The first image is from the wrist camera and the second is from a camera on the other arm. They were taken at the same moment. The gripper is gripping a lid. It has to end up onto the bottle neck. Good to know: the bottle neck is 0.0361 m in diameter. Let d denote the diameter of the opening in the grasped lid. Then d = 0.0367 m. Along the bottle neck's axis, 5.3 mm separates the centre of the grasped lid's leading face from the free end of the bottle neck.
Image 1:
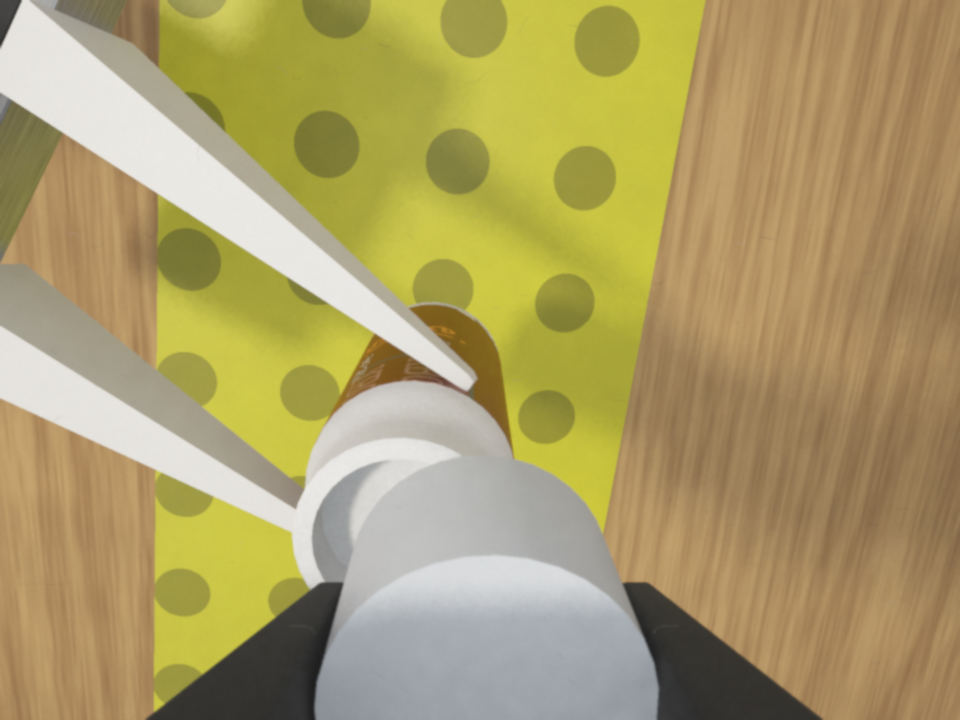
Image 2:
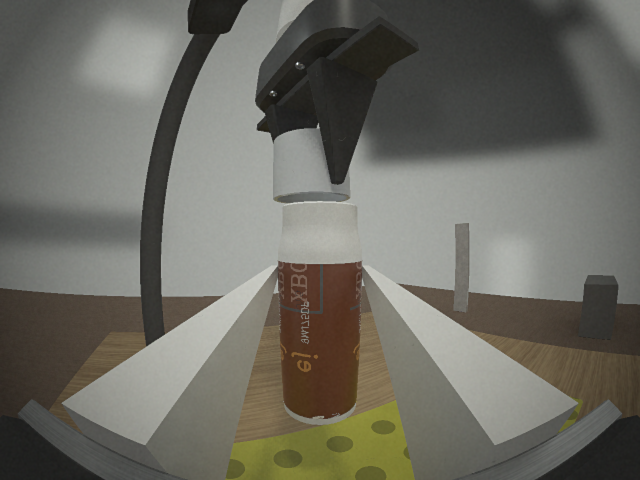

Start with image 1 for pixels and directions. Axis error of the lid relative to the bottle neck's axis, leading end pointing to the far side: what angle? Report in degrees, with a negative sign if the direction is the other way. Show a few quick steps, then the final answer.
If it were straight, the lid would be seen about 30° from end-on
It's seen about 30° from end-on
Its rear end leans 30 - 30 = 0°
Final answer: 0
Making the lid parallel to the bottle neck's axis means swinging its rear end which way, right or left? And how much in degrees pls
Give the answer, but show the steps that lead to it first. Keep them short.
Leading end at (480, 575)
30 mm back along its center line: (487, 701)
If it were straight, that would be at (483, 704)
The difference has a component of 4.0 px right
At about 8.2 px/mm, that's 4.0 / 8.2 = 0.5 mm
Its rear end leans asin(0.5 / 30) = 1° that way, so its leading end points left
Final answer: Left, 1°
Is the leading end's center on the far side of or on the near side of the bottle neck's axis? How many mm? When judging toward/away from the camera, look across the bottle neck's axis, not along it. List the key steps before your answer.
Image 1: leading end at (480, 575), bottle neck at (401, 542)
Image 2: leading end at (311, 199), bottle neck at (319, 206)
Let g be the gap along the axis, d the offset away from image 1's camera, and s the offset to the right in image 1
s ≈ 13.0 mm
In image 1 it looks 3.1 mm out along the axis: 0.48 g + 0.87 d - 0.09 s = 3.1
In image 2 it looks 3.7 mm out along the axis: 0.99 g - 0.06 d - 0.11 s = 3.7
Solving: g = 5.3 mm, d = 2.0 mm
Final answer: Far side, 2.0 mm
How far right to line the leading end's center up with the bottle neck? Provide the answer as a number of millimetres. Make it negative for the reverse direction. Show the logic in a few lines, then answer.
Leading end at (480, 575), bottle neck at (401, 542)
Gap along the axis ≈ 5.3 mm
Pushed straight on, it lands at (480, 559)
Its miss has a component of 79.1 px right
Scale that way ≈ 6.07 px/mm
Offset = 79.1 / 6.07 = 13.0 mm
Final answer: -13.0
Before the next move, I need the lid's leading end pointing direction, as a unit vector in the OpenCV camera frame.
[-0.03, -0.25, 0.97]
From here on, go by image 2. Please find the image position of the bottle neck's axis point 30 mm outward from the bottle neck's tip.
(319, 147)
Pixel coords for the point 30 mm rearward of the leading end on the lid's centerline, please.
(310, 146)
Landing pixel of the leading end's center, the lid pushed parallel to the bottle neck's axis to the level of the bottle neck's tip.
(311, 209)
